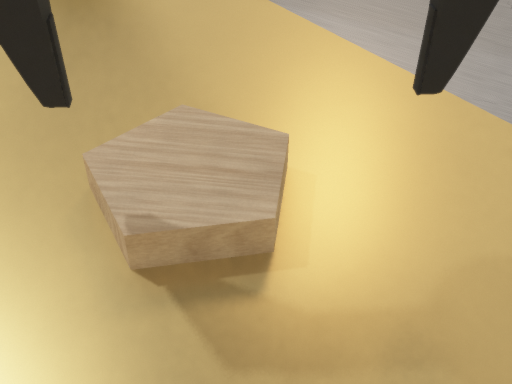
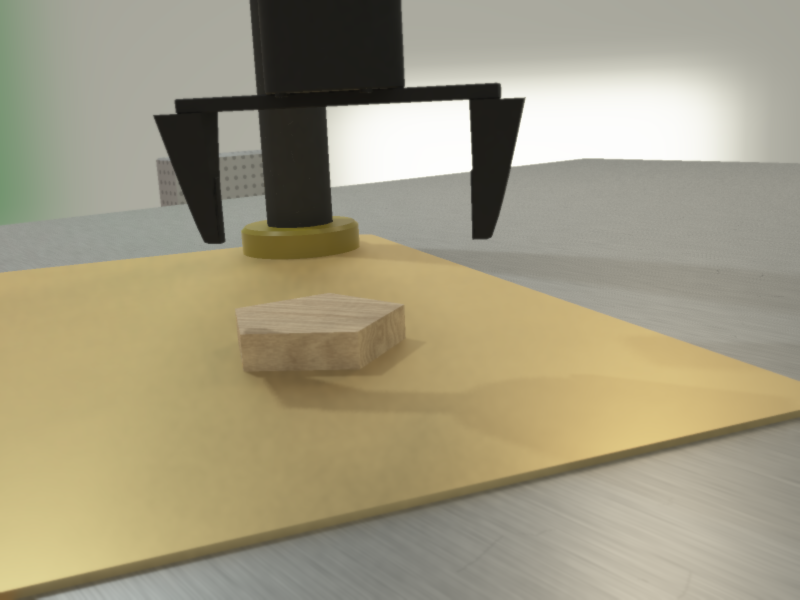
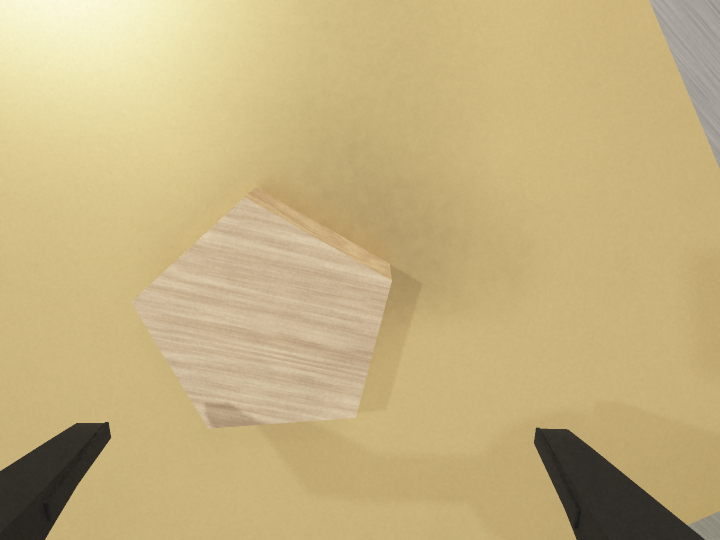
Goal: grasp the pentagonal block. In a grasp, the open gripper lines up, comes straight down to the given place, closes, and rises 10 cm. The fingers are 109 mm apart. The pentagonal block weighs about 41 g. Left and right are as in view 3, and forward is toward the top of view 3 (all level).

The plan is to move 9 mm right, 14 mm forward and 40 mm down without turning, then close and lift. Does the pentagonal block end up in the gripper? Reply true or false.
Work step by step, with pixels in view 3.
Open fingertips: [186, 316] and [530, 320]
Their height above the table: 11 mm
Way in: a finger hits the pentagonal block at [180, 329].
Answer: false
